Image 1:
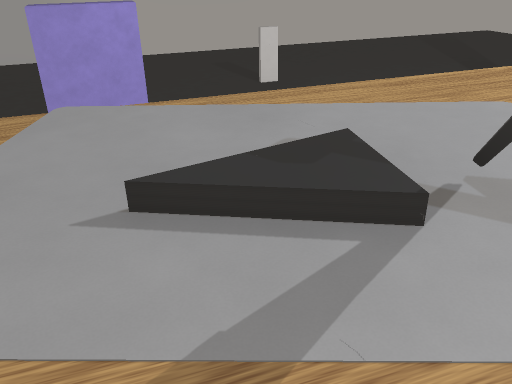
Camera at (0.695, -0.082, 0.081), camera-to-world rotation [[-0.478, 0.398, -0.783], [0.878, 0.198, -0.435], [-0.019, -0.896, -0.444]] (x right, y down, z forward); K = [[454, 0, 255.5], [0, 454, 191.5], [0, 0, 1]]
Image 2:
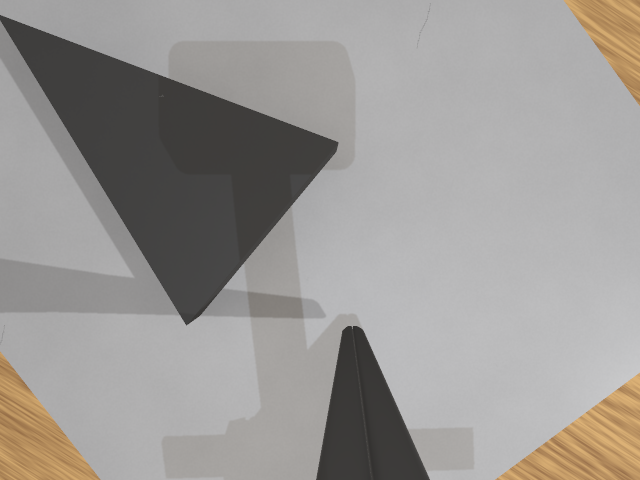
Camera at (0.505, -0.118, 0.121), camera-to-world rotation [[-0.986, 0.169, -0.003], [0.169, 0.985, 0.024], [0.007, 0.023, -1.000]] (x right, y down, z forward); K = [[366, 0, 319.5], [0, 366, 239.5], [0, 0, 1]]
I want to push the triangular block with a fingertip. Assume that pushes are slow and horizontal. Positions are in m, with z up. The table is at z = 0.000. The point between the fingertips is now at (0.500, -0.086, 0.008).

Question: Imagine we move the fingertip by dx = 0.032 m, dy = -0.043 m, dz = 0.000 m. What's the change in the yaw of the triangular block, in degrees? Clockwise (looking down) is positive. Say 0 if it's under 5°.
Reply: 0

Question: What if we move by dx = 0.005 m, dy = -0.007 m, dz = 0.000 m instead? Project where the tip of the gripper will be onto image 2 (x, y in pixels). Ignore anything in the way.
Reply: (334, 311)
